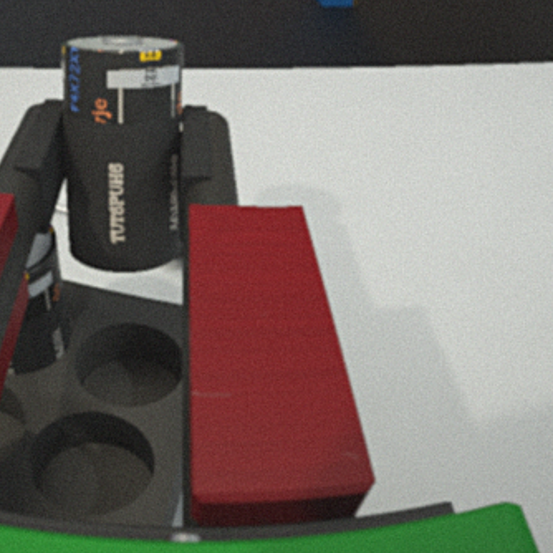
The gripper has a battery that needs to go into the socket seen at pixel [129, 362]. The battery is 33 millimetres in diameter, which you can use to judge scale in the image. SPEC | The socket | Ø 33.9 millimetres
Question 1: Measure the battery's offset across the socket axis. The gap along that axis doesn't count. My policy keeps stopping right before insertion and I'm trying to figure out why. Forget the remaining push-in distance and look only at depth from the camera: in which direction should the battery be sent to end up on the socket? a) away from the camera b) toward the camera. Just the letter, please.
b
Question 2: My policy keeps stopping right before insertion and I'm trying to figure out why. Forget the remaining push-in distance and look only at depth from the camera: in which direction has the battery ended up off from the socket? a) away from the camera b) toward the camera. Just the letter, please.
a
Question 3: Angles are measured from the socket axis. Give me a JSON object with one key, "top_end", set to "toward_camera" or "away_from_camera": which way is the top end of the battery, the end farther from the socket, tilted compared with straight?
{"top_end": "away_from_camera"}
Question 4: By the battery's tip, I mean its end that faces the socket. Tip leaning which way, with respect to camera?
Toward the camera.
